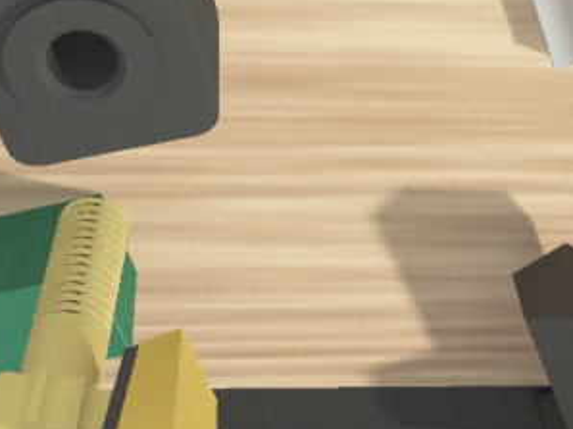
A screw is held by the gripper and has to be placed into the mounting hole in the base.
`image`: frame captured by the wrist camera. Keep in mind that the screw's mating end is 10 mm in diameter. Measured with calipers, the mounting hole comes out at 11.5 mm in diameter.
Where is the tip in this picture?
(95, 222)

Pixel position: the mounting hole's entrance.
(81, 65)

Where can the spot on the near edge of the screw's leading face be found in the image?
(99, 196)

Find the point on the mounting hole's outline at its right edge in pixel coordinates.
(117, 70)

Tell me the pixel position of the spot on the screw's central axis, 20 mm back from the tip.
(70, 332)

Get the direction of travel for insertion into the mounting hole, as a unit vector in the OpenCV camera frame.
[-0.06, -0.60, 0.80]

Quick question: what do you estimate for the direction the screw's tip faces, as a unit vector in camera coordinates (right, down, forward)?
[0.02, -0.63, 0.78]

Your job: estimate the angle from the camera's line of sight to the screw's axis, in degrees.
45

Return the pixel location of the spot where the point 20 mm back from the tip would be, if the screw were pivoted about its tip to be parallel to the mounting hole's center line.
(83, 328)

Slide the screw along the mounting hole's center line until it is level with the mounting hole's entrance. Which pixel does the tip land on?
(112, 75)

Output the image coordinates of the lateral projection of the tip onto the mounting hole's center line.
(58, 211)

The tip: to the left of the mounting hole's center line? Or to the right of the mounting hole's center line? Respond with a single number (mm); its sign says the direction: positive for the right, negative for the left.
5.1

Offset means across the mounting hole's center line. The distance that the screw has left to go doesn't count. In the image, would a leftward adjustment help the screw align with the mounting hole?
Yes

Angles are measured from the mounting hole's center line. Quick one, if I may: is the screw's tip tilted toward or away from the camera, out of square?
Toward

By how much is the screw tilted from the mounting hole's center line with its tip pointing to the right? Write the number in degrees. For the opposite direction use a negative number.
4

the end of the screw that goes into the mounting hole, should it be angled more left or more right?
left
